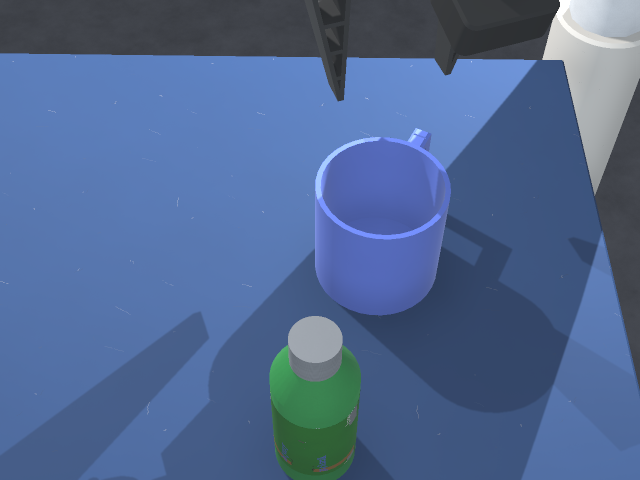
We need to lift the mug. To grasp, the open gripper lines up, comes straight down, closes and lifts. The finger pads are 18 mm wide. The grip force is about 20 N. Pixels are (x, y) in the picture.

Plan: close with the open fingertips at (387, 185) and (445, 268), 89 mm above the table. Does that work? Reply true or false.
false
